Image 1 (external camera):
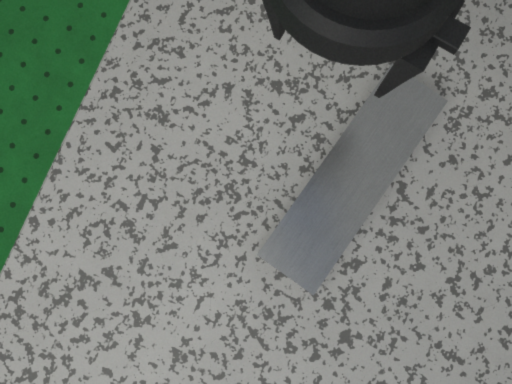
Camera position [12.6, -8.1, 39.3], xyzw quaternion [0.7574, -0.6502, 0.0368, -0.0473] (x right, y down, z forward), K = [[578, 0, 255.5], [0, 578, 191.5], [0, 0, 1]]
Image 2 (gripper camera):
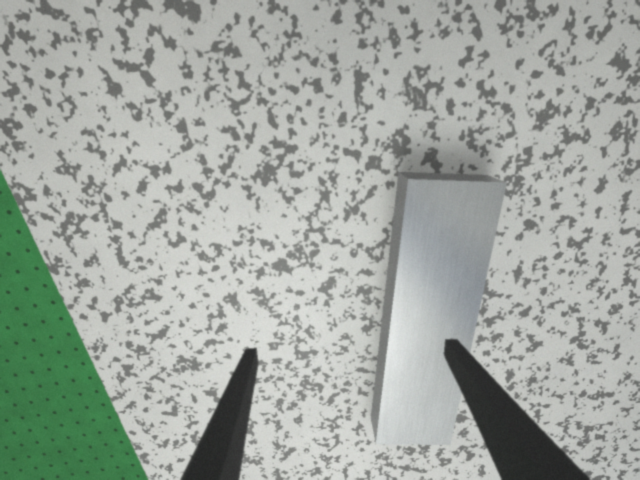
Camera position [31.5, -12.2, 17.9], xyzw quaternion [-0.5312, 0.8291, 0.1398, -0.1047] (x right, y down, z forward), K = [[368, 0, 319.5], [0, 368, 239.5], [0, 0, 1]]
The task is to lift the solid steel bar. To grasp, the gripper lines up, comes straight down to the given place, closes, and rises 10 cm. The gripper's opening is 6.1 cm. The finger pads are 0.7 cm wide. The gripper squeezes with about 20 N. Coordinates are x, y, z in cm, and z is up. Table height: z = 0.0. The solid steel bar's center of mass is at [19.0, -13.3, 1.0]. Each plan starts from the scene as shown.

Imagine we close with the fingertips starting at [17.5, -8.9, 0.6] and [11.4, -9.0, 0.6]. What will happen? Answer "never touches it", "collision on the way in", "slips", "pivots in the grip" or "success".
slips

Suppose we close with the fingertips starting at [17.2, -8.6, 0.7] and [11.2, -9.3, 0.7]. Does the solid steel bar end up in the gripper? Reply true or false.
false

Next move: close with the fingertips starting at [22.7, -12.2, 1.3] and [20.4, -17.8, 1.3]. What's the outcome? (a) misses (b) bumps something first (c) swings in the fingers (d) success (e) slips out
c

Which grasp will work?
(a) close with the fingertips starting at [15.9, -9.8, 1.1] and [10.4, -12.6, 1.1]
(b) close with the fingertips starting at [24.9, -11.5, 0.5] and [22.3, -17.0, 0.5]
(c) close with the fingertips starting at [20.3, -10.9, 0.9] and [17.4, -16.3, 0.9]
(c)
